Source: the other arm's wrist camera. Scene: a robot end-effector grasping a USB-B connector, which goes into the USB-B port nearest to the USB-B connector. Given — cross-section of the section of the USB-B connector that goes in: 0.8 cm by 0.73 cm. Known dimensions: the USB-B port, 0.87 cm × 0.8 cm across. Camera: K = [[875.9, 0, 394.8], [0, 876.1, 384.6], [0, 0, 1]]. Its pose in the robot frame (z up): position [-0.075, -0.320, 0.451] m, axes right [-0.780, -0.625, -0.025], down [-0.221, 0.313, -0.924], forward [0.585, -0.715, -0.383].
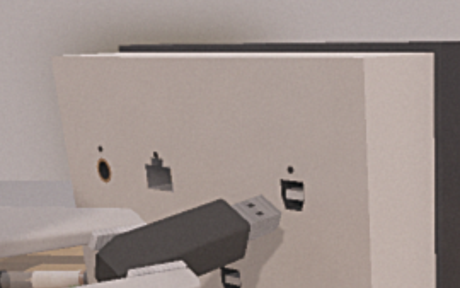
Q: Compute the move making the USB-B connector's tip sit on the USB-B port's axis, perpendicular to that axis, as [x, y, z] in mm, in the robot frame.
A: [-0.1, 0.0, 3.5]
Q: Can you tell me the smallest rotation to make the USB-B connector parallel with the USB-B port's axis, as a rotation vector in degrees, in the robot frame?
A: [7, 0, 4]
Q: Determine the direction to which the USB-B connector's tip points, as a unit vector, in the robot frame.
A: [-0.07, -0.99, 0.12]
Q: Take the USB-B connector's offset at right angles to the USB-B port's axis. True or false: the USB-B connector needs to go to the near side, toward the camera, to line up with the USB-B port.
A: True
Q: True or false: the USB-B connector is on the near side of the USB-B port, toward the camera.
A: False
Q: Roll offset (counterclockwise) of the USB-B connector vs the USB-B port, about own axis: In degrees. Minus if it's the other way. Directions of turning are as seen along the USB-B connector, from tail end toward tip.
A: -30
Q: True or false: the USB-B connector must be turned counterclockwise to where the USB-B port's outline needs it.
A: True
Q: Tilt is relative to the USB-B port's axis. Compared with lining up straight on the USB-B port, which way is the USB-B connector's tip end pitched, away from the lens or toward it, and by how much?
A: Toward the lens, 6°
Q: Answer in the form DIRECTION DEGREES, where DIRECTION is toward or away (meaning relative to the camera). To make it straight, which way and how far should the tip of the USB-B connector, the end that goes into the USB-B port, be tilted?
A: away 6
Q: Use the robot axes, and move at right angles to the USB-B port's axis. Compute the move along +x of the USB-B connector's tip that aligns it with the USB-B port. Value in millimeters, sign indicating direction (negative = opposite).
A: -0.1
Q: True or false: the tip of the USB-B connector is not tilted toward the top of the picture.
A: False
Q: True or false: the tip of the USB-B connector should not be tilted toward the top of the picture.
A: True
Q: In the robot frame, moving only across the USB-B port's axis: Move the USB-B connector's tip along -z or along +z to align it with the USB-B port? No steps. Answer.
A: +z
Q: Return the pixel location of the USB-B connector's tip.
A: (270, 214)
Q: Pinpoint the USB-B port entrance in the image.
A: (292, 195)
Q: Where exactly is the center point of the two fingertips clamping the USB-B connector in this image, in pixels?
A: (165, 251)
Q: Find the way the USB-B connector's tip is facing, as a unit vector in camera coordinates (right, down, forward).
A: [0.67, -0.41, 0.62]
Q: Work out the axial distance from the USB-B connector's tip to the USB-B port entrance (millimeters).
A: 8.5 mm
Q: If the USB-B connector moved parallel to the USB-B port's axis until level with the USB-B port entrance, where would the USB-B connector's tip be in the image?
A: (293, 208)
